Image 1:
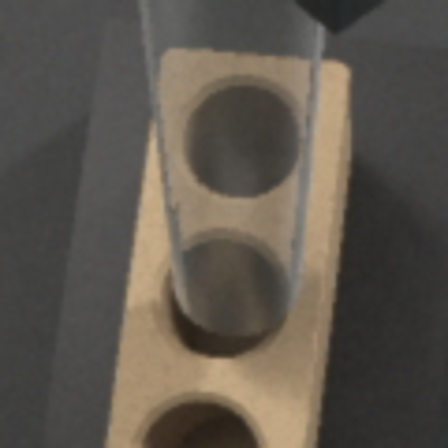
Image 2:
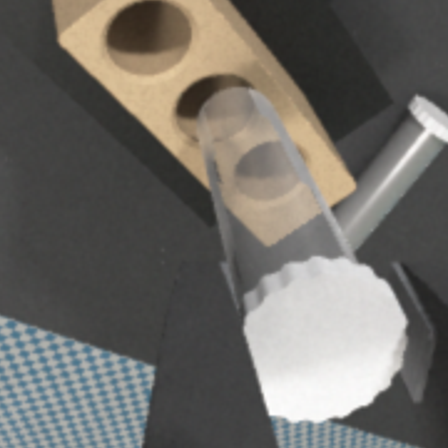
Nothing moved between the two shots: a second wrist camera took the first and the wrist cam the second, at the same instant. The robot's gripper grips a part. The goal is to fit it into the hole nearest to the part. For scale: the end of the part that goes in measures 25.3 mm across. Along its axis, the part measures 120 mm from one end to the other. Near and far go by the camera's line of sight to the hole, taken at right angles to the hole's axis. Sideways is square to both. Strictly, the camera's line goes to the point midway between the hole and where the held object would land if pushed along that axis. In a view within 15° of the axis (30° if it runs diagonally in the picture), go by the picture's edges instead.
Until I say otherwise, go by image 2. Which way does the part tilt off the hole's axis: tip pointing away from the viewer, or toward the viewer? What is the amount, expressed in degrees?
away, 17 degrees
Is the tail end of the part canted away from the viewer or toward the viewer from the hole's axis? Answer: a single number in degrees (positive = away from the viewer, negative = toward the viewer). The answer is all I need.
-17
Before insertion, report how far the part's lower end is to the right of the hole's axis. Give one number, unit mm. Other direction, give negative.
+4.4
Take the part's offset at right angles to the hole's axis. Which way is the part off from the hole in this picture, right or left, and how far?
Right, 4.4 mm
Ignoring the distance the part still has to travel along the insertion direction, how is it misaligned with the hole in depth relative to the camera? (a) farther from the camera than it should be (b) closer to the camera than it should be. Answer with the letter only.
b
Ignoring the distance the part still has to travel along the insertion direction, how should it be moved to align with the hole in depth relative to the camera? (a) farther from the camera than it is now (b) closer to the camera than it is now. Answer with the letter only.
a
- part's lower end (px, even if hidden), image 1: (237, 281)
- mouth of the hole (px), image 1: (219, 296)
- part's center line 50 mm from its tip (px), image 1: (235, 145)
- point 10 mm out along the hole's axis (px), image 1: (214, 289)
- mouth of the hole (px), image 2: (216, 112)
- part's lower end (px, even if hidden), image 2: (237, 125)
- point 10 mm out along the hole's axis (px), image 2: (223, 129)
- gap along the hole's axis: 14.2 mm
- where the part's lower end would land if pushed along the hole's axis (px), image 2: (226, 101)
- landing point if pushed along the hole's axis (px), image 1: (243, 292)
